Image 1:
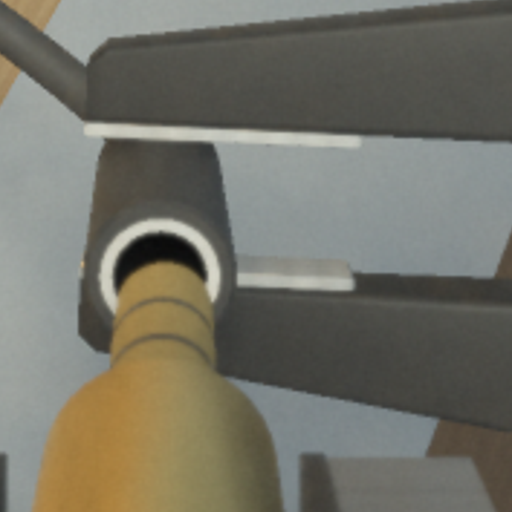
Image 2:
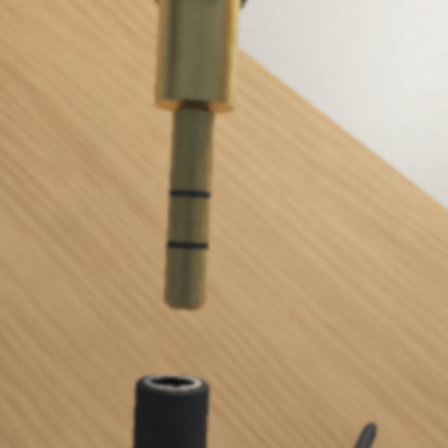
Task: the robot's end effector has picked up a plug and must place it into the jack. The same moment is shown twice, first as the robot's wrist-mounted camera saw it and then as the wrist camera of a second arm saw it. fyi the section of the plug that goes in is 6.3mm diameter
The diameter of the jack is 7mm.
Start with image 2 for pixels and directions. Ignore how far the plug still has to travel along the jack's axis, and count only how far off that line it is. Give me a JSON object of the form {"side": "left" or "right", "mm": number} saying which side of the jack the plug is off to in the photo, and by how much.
{"side": "right", "mm": 1.2}
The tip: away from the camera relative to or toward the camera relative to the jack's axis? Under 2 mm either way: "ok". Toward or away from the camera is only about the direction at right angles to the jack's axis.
ok
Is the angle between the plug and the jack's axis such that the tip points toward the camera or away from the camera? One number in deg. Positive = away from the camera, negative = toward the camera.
-0.8
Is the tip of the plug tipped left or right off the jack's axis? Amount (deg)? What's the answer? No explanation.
0.0°
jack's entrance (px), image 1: [159, 277]
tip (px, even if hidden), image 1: [164, 305]
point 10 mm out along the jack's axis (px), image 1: [160, 316]
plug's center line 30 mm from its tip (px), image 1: [159, 472]
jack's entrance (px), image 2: [172, 382]
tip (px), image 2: [184, 308]
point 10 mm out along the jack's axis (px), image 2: [176, 316]
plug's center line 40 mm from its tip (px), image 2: [197, 39]
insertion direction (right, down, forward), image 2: [-0.05, 1.00, 0.04]
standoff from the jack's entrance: 11.3 mm
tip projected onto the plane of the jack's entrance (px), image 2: [180, 382]
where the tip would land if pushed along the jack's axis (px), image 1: [163, 261]
